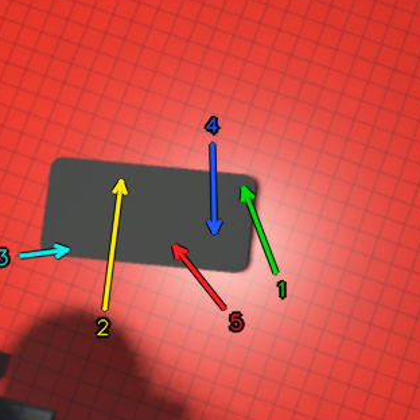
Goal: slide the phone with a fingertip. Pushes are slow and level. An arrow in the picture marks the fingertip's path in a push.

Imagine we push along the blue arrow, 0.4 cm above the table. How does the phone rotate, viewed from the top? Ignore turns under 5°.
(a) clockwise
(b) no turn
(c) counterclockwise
a
